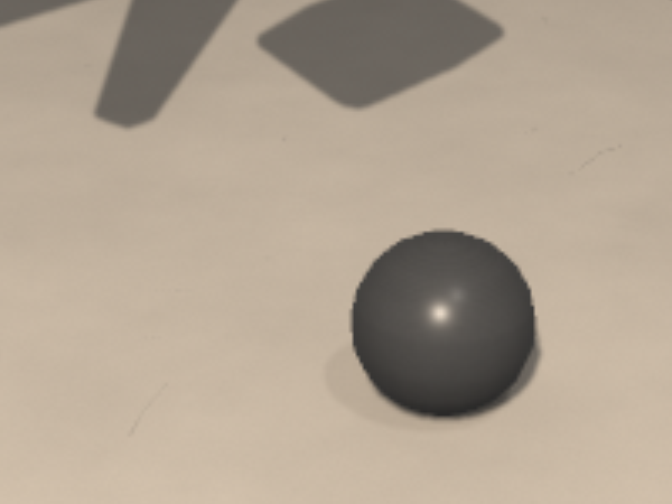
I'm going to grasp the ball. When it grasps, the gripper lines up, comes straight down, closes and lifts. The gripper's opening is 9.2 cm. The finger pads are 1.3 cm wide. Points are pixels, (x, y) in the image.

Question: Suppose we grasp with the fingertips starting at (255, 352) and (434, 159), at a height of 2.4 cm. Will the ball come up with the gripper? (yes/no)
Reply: no
